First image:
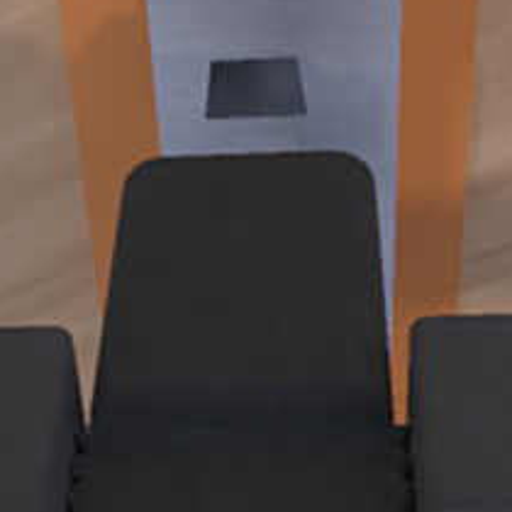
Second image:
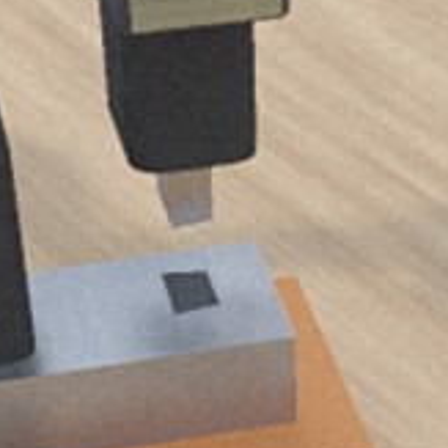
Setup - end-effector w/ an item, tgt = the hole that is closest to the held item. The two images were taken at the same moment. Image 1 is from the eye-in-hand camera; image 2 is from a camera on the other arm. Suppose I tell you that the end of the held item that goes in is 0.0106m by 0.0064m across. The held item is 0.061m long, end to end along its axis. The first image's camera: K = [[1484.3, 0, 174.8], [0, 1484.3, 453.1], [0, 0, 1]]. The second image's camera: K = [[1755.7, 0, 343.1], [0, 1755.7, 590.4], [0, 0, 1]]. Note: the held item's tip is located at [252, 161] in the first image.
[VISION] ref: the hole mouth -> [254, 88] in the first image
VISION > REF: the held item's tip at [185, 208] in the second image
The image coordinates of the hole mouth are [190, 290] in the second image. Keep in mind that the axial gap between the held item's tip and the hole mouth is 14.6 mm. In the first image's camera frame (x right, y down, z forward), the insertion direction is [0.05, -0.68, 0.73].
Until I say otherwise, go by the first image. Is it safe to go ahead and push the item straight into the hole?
Yes. It's lined up and straight, so push it straight in.
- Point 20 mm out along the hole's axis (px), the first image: [251, 190]
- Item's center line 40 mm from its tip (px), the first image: [244, 425]
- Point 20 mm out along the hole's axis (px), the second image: [184, 176]
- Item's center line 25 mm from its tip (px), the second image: [177, 50]
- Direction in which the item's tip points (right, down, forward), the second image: [-0.01, 0.71, 0.70]
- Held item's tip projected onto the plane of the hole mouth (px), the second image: [190, 290]
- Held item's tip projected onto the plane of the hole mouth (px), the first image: [254, 88]
